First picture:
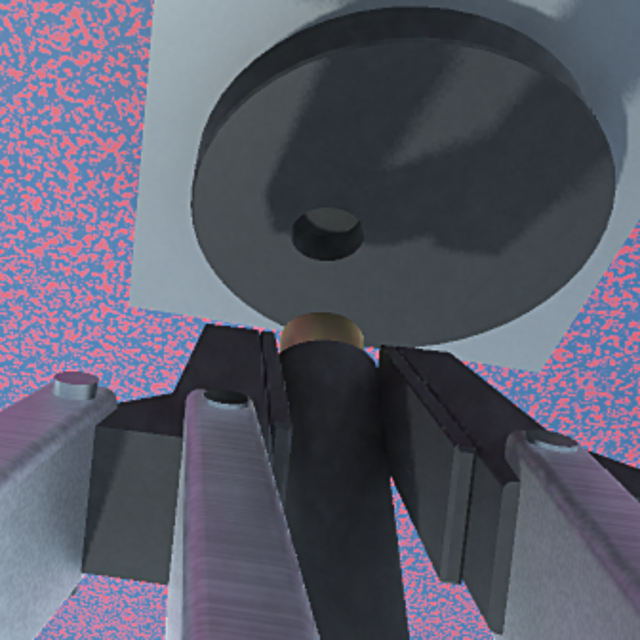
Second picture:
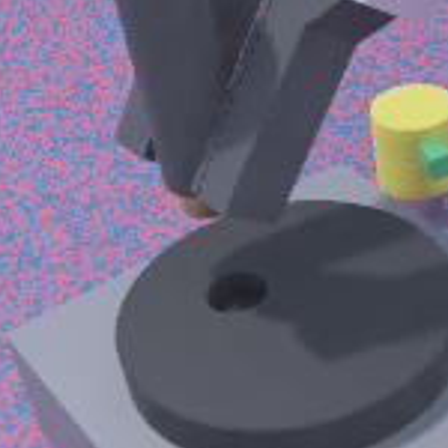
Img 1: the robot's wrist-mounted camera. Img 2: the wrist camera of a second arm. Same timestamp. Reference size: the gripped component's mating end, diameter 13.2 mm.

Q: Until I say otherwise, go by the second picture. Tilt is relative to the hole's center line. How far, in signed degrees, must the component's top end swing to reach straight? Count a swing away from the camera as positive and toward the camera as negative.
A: +3°
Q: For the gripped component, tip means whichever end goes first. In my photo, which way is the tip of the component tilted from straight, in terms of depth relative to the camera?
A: Away from the camera
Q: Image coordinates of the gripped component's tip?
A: (210, 199)
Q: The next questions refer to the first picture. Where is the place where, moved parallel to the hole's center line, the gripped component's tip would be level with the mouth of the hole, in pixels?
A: (318, 236)
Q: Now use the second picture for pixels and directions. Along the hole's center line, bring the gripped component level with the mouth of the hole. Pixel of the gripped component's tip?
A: (230, 289)
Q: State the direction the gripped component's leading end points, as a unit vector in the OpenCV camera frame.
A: [0.11, 0.75, 0.65]
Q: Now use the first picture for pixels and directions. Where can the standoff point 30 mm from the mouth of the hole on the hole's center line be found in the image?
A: (331, 365)
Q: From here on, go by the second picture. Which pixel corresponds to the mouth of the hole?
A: (236, 291)
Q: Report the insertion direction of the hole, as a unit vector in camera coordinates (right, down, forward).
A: [0.11, 0.78, 0.61]
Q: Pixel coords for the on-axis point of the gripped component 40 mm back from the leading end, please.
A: (169, 29)
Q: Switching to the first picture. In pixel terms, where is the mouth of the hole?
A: (327, 235)
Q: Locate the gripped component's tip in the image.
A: (321, 336)
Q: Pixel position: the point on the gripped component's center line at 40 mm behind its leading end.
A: (335, 595)
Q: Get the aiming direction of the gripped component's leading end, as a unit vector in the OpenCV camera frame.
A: [0.10, -0.66, 0.75]
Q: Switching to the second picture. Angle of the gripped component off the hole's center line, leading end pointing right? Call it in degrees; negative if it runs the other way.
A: 1
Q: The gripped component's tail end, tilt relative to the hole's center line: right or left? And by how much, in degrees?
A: left, 1°
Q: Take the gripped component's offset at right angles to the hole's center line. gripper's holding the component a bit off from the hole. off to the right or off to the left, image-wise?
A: to the left
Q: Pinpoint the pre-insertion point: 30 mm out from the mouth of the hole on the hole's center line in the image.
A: (211, 177)
